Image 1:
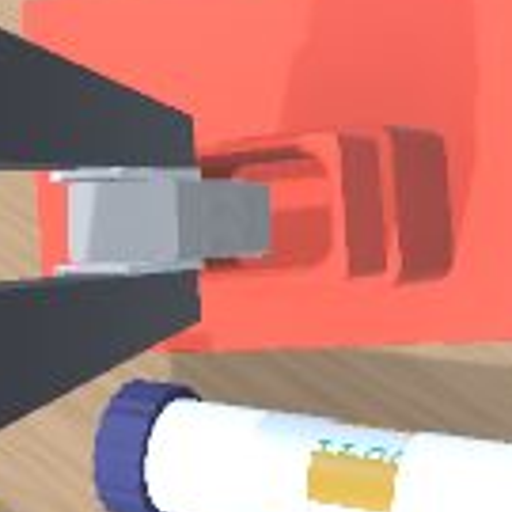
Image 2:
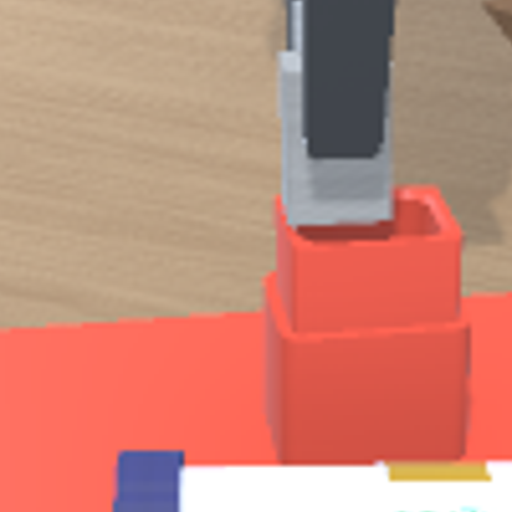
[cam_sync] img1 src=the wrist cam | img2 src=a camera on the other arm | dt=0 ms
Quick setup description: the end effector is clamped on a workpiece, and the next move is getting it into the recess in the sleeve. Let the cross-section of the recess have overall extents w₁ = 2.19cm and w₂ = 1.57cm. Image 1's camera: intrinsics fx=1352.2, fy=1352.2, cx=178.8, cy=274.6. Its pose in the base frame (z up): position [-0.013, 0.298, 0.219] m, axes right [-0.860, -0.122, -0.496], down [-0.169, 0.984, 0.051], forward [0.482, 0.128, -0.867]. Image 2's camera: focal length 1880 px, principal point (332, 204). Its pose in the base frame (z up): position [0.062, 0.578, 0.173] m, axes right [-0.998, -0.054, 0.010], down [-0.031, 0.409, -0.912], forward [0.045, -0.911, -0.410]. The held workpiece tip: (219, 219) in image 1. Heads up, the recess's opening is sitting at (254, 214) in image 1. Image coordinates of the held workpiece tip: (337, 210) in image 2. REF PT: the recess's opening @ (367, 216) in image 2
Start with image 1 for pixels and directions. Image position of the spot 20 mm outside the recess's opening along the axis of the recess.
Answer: (183, 215)

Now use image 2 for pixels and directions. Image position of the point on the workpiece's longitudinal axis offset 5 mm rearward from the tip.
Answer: (336, 180)

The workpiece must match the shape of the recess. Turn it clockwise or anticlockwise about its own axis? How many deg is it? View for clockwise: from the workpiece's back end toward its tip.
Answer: 2.7° anticlockwise

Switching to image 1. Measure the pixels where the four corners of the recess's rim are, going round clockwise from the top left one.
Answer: (182, 165), (323, 149), (331, 265), (190, 275)

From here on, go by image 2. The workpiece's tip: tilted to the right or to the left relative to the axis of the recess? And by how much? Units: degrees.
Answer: 1.3° right

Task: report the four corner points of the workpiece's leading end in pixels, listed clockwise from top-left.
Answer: (281, 201), (383, 194), (393, 220), (288, 227)

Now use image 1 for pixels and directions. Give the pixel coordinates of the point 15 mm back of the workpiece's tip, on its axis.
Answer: (163, 220)

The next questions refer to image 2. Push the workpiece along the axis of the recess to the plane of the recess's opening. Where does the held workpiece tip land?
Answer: (337, 219)

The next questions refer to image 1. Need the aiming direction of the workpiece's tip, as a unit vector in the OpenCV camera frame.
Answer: [0.51, -0.04, 0.86]

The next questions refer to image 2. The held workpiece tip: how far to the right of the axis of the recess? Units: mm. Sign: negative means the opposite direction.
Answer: -4.7

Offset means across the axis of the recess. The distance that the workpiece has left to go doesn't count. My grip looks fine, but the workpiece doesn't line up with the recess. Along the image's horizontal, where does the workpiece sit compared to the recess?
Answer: To the left of it.

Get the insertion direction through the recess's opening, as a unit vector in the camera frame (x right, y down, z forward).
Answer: [-0.01, 0.91, 0.41]

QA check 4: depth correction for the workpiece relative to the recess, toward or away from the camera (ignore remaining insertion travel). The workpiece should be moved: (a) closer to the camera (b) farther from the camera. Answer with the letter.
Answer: b

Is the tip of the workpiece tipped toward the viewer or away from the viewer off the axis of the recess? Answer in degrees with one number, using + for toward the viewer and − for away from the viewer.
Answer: 0.4

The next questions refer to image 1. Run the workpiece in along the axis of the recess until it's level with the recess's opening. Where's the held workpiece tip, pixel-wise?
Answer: (224, 219)
